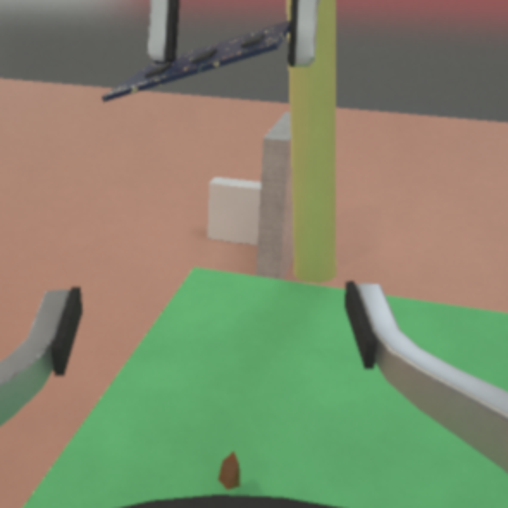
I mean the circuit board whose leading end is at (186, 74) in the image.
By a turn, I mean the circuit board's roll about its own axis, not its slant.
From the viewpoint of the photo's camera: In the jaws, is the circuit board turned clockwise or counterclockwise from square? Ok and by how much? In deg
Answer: Counterclockwise, 18°
